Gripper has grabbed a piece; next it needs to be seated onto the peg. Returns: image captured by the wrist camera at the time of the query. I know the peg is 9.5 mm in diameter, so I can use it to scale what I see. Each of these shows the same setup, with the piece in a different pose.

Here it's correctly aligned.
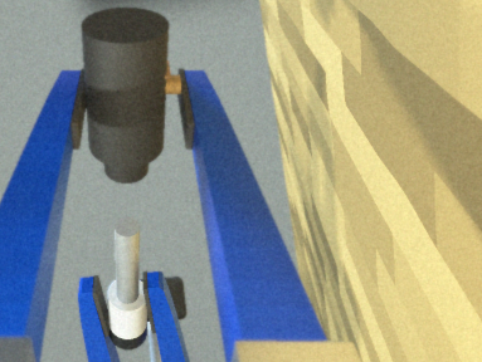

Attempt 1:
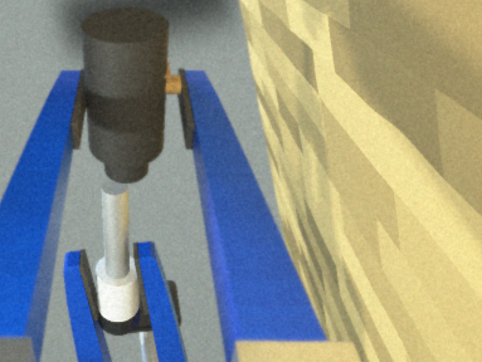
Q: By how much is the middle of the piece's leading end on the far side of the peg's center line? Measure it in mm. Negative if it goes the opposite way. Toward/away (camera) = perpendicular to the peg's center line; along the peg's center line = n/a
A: -0.1

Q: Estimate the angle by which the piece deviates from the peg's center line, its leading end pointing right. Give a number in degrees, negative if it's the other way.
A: 0

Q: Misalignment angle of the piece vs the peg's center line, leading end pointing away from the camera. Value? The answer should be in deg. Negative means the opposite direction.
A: 5

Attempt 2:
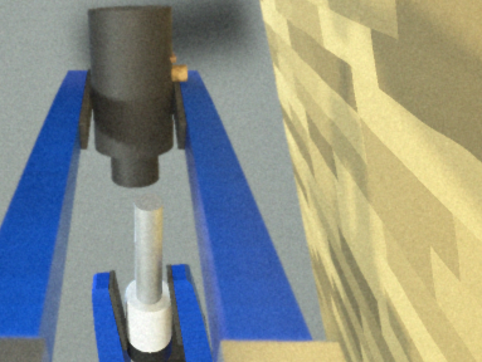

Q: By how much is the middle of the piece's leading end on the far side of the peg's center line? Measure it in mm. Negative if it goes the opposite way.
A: -0.2

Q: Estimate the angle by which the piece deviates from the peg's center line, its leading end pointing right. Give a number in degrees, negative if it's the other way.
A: 1

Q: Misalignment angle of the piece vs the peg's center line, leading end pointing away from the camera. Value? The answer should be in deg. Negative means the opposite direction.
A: -11

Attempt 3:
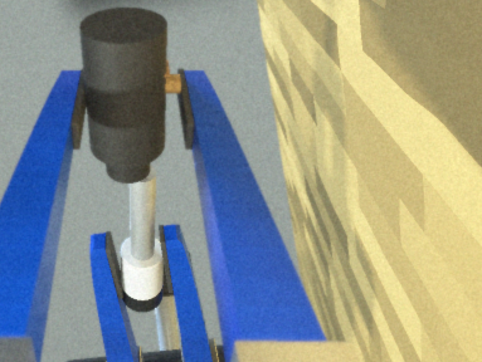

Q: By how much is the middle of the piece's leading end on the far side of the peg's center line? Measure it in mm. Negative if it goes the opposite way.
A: -0.5

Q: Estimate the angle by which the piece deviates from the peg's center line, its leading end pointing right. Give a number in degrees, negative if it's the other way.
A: 1

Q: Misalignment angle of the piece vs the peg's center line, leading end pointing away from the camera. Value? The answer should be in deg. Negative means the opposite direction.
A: 0

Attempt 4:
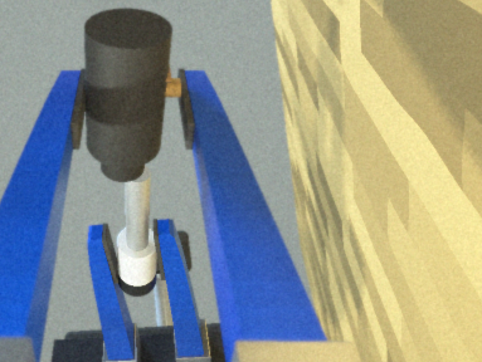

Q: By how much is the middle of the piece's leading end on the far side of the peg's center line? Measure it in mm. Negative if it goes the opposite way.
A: -5.1

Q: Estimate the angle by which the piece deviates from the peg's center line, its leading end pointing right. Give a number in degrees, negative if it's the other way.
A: -2

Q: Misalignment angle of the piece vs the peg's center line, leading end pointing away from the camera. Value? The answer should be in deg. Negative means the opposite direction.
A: -1

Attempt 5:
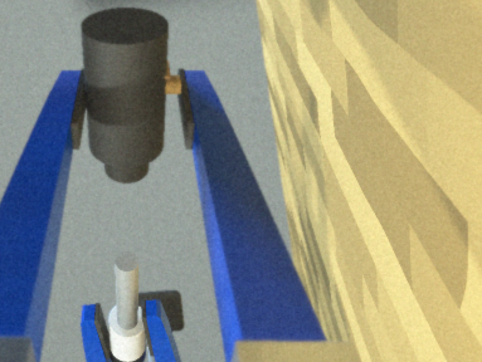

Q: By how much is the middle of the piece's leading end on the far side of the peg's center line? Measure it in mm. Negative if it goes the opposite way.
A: -0.1

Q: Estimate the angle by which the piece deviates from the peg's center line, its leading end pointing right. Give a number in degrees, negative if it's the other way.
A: 0

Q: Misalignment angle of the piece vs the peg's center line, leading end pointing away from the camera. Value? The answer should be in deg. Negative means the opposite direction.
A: 0
